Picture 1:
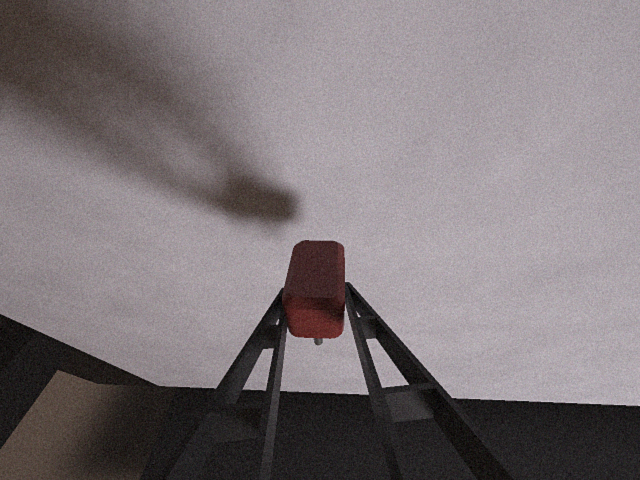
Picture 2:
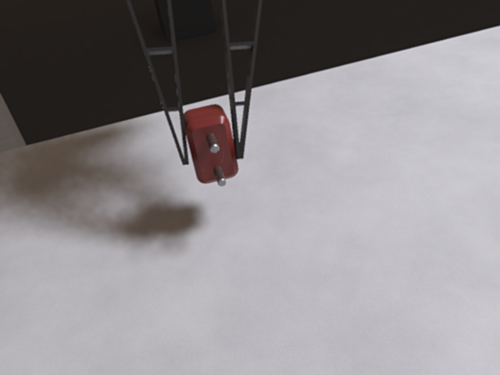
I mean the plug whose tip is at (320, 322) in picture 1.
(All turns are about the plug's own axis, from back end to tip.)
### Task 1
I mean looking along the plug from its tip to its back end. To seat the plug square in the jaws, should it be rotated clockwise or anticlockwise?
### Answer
clockwise
